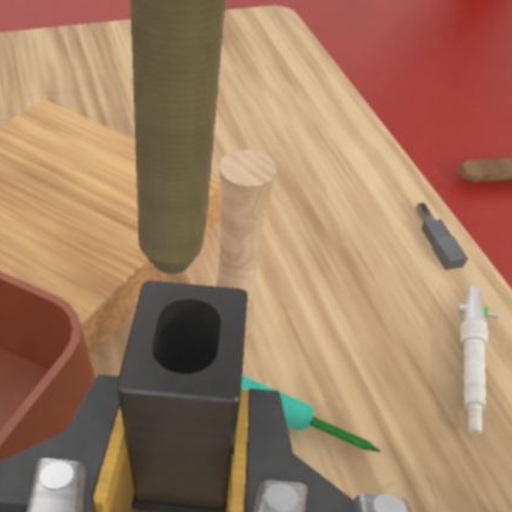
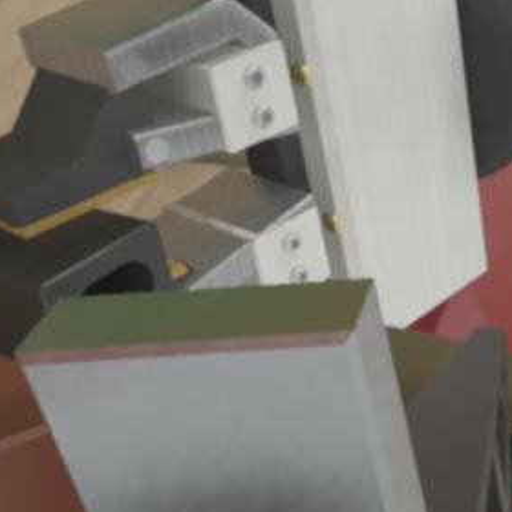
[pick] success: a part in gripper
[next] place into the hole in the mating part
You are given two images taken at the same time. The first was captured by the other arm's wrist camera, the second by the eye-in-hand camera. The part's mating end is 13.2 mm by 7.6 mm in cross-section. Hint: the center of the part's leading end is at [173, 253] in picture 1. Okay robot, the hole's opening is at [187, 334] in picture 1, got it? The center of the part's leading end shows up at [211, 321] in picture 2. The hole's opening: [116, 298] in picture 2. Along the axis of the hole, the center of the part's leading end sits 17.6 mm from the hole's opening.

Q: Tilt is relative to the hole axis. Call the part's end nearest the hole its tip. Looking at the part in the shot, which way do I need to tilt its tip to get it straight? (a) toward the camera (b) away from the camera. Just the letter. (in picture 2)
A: a

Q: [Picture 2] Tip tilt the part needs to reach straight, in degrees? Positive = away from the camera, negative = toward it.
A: -2°

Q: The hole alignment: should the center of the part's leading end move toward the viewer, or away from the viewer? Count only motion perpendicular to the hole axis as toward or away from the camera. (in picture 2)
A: toward

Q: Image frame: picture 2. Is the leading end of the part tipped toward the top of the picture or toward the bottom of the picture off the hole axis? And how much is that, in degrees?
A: down, 1°
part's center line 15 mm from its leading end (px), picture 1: [176, 141]
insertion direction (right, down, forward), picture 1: [-0.04, 0.64, 0.77]
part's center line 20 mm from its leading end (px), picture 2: [309, 345]
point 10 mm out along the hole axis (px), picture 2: [162, 311]
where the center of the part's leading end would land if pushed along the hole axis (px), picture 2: [130, 299]
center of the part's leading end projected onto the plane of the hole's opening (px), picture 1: [175, 344]

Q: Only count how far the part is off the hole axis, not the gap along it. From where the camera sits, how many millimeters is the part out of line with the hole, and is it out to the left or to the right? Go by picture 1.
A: 1.8 mm, to the left

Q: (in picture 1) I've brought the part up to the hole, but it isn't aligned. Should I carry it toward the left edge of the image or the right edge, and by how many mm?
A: The right edge, 1.8 mm
